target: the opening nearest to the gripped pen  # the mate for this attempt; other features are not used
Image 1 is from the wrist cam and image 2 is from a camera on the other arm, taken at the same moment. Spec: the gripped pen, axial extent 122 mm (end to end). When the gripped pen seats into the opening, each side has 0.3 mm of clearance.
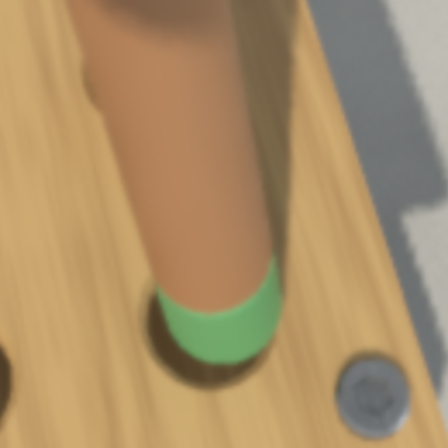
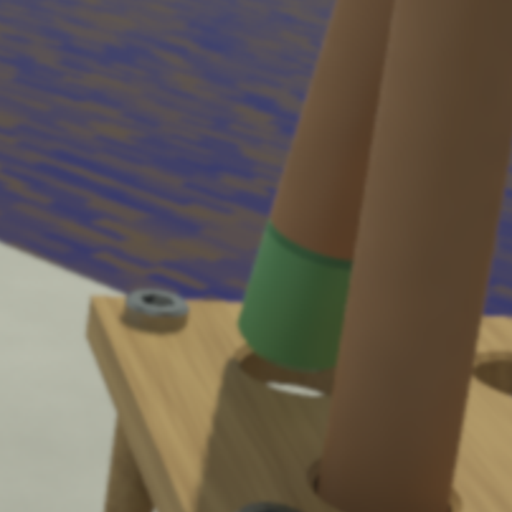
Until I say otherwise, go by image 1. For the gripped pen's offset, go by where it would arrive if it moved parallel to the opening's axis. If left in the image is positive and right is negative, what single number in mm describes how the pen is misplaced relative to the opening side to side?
-1.4 mm
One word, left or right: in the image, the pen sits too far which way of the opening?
right
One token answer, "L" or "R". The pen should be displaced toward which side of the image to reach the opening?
L
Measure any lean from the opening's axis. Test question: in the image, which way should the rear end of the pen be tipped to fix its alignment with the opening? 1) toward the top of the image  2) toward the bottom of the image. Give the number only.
2
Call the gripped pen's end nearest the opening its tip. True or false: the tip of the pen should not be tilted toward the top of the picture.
False
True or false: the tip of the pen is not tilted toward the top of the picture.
True
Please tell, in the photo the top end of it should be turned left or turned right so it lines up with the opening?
right
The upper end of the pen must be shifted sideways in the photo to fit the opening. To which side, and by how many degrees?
Right, 7.4°
